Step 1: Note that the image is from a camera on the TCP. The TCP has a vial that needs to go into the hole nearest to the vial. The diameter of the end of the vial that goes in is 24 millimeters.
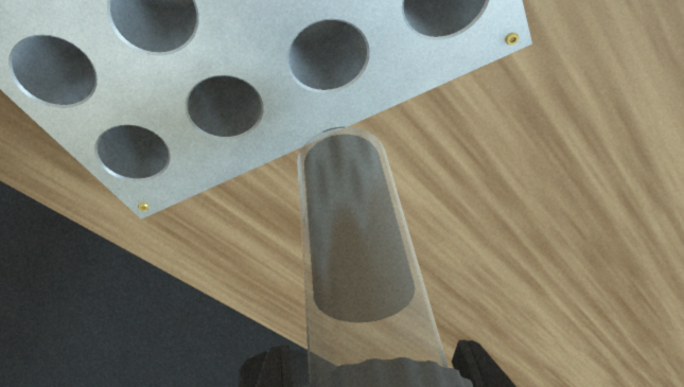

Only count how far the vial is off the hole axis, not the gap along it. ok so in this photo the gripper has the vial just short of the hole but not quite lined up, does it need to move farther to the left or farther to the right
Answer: farther to the right

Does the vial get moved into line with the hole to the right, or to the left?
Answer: right

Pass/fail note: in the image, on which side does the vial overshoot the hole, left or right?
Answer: Left

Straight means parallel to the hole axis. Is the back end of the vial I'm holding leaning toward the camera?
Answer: Yes.

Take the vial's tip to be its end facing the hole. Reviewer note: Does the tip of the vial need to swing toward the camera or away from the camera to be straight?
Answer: The tip needs to swing 2° toward the camera.

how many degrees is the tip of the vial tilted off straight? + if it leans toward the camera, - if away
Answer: -2°

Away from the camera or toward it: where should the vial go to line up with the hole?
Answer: Toward it

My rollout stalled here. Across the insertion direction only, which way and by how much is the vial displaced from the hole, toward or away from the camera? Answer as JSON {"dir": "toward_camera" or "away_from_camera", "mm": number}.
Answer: {"dir": "away_from_camera", "mm": 11.7}

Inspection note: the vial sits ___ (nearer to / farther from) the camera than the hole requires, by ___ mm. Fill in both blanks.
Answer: Farther from, 11.7 mm

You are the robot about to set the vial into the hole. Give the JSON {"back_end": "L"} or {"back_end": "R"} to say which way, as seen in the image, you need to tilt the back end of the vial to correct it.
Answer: {"back_end": "R"}
